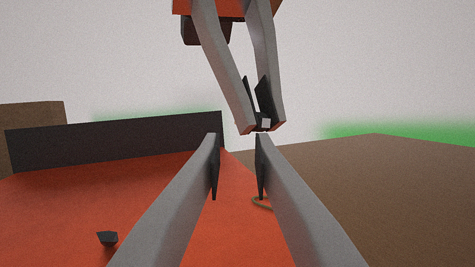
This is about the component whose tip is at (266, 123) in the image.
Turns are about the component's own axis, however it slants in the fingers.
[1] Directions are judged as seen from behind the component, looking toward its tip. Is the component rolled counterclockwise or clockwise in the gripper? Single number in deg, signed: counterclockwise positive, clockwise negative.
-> +10

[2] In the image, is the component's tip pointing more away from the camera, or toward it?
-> toward

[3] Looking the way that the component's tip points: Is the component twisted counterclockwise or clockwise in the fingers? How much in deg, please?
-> counterclockwise, 10°

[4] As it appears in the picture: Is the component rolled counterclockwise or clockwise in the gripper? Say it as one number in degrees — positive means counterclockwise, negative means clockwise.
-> -10
